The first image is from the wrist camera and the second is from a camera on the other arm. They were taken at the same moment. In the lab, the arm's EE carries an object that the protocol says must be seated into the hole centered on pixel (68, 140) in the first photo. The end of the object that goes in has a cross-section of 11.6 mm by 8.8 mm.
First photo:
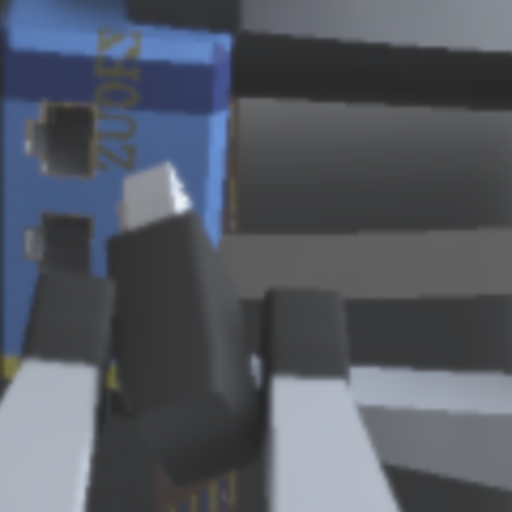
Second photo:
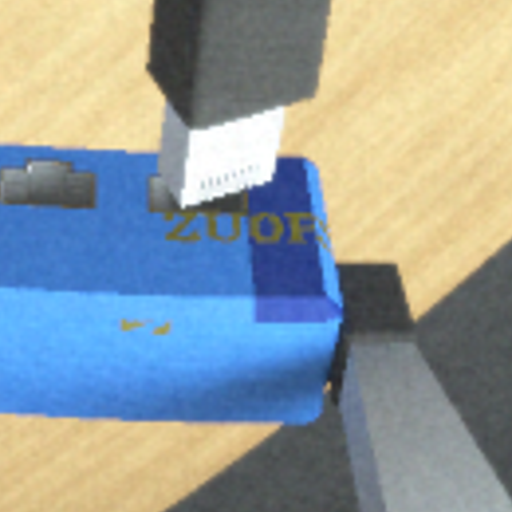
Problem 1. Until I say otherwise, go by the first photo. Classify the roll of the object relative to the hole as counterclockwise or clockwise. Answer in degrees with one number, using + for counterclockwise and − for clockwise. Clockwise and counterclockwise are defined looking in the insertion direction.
25
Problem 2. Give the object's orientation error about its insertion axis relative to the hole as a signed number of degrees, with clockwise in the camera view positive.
-25°
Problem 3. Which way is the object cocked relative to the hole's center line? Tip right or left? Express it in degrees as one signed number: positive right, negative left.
-7
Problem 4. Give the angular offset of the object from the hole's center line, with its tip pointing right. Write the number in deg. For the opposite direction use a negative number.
-7
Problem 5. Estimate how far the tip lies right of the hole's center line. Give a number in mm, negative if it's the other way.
13.9
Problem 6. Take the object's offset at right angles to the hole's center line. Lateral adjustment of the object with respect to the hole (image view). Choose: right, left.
Left
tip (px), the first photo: (162, 201)
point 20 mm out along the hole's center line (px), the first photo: (53, 215)
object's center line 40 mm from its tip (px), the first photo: (188, 385)
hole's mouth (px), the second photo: (197, 194)
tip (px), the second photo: (213, 176)
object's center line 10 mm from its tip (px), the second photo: (222, 116)
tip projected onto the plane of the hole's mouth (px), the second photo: (202, 264)
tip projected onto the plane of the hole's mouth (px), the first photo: (167, 147)
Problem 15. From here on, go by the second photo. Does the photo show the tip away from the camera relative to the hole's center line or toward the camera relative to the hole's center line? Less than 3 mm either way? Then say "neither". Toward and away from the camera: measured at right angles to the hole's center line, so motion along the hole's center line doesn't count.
toward
